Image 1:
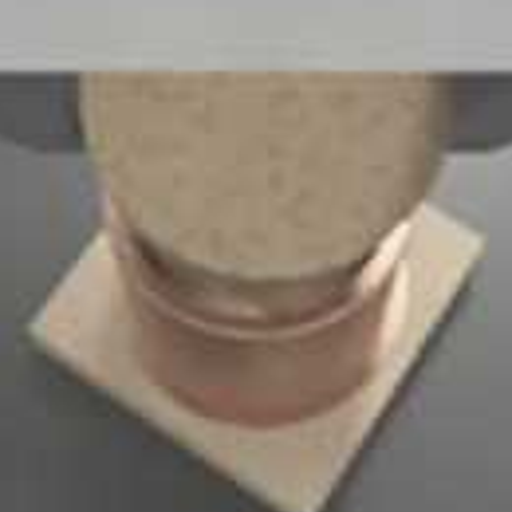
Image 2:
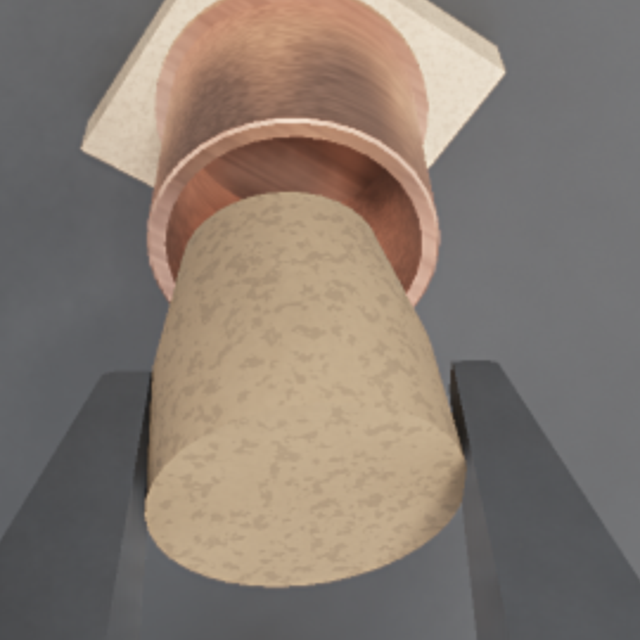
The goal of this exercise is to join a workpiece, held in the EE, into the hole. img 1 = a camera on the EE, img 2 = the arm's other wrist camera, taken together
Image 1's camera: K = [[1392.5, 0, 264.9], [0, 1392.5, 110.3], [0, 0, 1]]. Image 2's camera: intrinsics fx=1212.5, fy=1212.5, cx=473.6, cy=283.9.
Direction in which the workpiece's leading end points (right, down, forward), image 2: [-0.19, -0.72, 0.67]
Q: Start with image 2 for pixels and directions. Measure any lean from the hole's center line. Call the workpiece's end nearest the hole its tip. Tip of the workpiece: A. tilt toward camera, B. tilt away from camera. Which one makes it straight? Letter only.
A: B
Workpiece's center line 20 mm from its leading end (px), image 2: (297, 393)
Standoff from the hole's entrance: 4 mm
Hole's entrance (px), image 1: (258, 182)
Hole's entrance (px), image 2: (295, 249)
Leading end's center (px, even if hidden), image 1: (243, 167)
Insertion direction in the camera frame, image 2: [-0.13, -0.58, 0.81]
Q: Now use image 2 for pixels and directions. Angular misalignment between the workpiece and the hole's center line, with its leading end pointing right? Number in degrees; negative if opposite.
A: -5
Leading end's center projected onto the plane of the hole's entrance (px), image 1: (244, 180)
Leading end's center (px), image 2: (282, 264)
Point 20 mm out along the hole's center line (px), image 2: (297, 348)
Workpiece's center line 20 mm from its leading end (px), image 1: (257, 127)
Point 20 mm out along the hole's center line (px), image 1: (257, 107)
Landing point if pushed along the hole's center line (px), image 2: (282, 247)
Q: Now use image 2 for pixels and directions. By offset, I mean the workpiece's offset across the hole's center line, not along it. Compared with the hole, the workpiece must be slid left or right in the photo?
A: Right
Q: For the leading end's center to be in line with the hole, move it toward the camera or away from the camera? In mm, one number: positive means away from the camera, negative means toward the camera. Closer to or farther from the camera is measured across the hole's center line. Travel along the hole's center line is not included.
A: 0
